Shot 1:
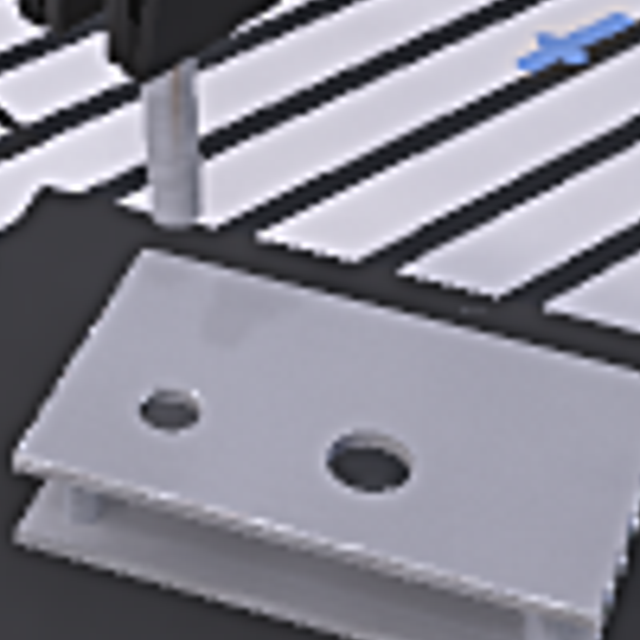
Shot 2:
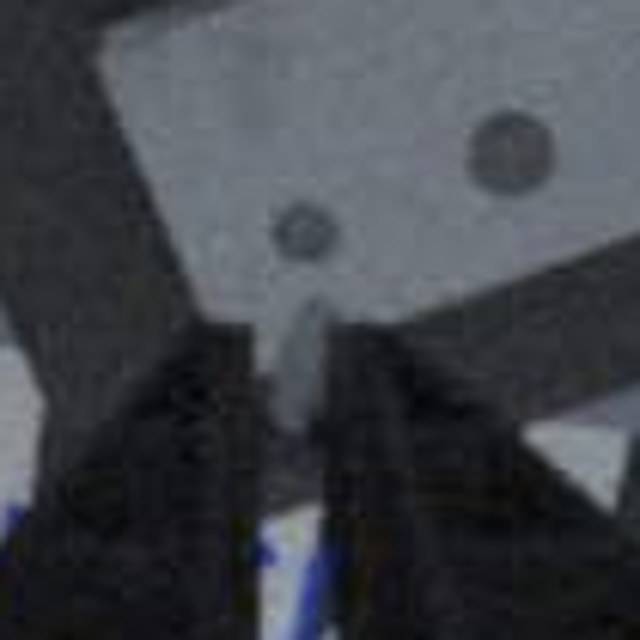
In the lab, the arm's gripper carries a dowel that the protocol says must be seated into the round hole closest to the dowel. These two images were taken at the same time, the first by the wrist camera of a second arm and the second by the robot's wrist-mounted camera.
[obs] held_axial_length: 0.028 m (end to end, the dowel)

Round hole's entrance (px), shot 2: (305, 233)

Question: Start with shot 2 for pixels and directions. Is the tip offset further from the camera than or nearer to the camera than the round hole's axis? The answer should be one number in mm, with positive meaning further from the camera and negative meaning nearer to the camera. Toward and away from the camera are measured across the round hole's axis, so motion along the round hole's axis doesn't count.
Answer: -1

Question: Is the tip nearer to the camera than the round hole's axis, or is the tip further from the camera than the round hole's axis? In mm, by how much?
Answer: 1 mm nearer
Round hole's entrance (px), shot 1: (170, 408)
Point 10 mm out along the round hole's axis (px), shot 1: (171, 334)
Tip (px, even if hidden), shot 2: (317, 320)
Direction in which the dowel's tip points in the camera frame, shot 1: [0.05, 0.73, 0.68]
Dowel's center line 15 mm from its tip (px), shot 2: (301, 384)
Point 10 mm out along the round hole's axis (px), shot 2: (310, 268)

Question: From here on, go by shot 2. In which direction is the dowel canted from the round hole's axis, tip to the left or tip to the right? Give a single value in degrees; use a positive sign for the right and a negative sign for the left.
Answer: 8
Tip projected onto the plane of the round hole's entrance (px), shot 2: (305, 228)
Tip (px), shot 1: (177, 217)
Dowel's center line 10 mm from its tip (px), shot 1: (171, 121)
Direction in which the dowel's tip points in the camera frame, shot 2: [0.14, -0.21, 0.97]
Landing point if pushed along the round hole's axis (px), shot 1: (174, 405)

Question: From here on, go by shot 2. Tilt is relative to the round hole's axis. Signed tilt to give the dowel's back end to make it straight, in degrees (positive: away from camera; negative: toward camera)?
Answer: +3°

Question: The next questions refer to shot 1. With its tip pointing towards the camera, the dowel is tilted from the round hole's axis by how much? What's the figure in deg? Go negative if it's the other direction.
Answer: 7
